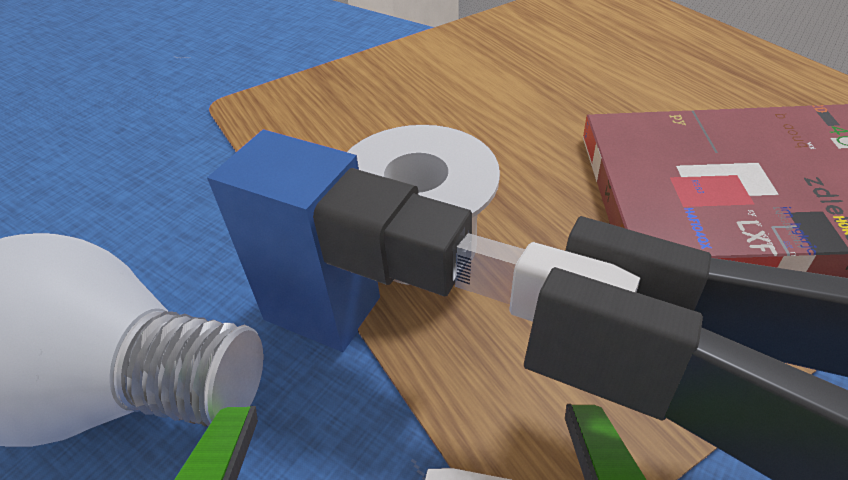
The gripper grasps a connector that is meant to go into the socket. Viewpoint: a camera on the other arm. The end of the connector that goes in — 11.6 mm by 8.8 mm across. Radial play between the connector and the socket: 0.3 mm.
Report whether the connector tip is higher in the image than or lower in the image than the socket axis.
Lower

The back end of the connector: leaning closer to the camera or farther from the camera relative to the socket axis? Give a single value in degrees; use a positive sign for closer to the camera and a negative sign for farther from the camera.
2

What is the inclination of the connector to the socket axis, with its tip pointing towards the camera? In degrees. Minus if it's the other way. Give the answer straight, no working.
-2

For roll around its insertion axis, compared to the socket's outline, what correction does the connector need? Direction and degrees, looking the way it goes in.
Counterclockwise 12°

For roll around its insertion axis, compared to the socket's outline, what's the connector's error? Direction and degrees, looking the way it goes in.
Clockwise 12°

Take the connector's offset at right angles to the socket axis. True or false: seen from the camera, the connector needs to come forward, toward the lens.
False

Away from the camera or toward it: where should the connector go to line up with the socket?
Away from it
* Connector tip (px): [460, 259]
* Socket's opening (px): [459, 253]
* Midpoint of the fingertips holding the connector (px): [552, 288]
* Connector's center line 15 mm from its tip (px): [520, 277]
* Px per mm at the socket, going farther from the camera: 1.2
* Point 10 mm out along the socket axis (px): [497, 266]
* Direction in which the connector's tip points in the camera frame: [-0.89, -0.27, 0.37]
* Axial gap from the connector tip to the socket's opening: 0.2 cm
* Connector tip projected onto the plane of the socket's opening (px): [454, 257]
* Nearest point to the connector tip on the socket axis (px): [465, 256]
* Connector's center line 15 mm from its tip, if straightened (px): [520, 278]
